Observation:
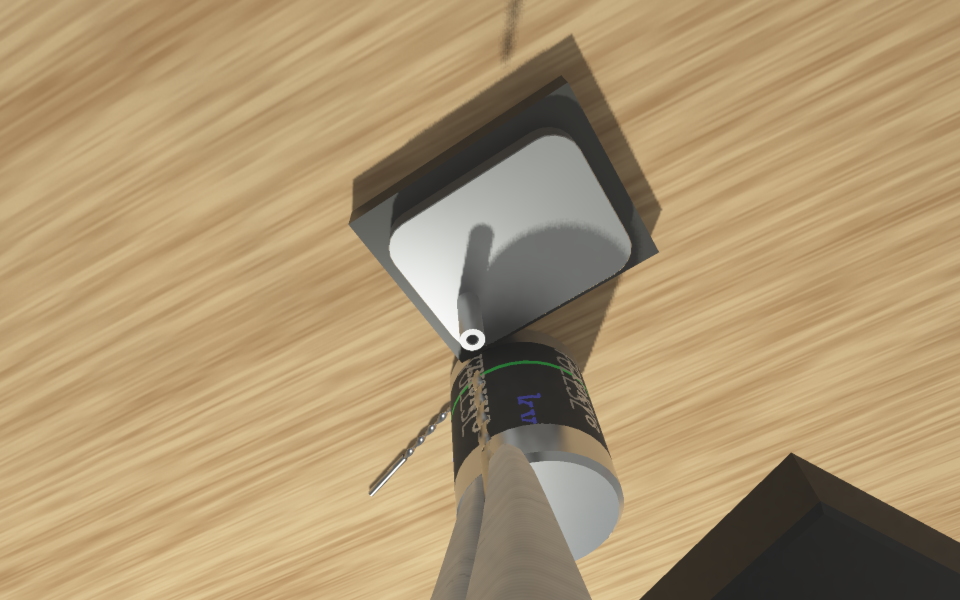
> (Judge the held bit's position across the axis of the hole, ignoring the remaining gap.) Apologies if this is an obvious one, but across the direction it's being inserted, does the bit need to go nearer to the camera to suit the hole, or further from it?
further
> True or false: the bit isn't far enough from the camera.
True
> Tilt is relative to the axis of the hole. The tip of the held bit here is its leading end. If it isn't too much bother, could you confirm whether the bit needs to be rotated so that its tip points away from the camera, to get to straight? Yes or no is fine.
No
